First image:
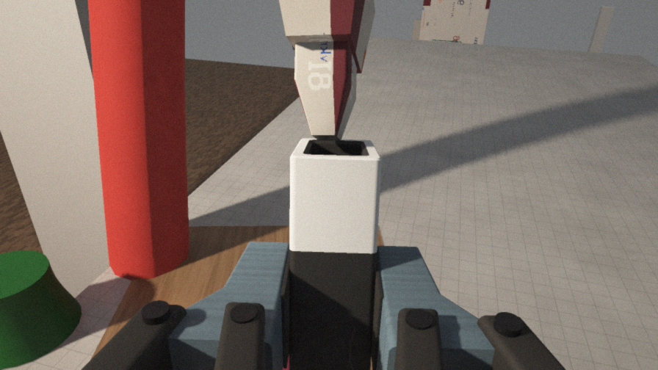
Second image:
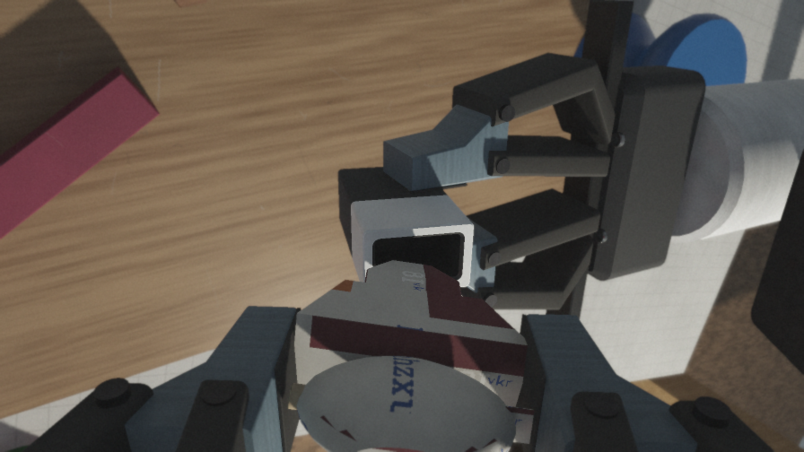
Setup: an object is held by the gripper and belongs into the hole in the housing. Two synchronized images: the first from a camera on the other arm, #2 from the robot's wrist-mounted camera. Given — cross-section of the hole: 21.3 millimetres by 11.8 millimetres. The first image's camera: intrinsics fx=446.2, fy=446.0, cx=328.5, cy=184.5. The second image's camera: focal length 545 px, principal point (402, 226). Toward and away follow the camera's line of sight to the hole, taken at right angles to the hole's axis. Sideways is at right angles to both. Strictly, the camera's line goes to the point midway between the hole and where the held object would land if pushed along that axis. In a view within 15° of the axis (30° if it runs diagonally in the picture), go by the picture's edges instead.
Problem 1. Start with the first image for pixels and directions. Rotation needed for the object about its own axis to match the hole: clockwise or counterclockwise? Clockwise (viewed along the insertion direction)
counterclockwise
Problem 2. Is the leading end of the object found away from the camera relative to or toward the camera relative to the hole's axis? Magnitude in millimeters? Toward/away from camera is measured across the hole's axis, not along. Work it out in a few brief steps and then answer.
The first image: leading end at (326, 138), hole at (336, 146)
The second image: leading end at (410, 272), hole at (418, 260)
Let g be the gap along the axis, d the offset away from the first image's camera, and s the offset to the right in the first image
s ≈ -2.2 mm
In the first image it looks 2.0 mm out along the axis: 0.99 g + 0.15 d = 2.0
In the second image it looks -3.2 mm across the axis (right is positive): -0.89 d + 0.45 s = -3.2
Solving: g = 1.6 mm, d = 2.5 mm
Answer: 2.5 mm away
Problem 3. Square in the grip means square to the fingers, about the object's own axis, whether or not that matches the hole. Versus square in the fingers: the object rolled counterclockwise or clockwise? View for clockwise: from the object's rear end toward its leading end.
clockwise
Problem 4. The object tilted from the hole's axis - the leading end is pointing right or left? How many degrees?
0°
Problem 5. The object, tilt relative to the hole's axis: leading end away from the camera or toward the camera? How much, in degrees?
15° toward
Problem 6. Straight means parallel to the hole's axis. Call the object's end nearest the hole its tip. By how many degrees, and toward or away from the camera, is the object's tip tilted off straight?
15 degrees, toward the camera.
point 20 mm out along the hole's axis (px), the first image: (339, 53)
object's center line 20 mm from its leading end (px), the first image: (328, 50)
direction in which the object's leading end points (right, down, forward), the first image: [-0.02, 1.00, -0.02]
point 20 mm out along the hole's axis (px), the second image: (443, 303)
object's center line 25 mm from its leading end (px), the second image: (409, 333)
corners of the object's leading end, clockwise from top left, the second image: (391, 260), (432, 265), (428, 285), (388, 279)
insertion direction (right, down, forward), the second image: [-0.23, -0.39, 0.89]
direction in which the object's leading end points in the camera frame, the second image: [0.03, -0.41, 0.91]
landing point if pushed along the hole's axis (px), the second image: (408, 269)
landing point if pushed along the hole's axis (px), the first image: (326, 145)
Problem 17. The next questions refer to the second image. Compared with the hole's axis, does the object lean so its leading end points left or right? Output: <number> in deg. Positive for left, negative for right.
-13
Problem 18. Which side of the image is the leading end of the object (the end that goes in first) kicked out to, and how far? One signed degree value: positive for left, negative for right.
-13°
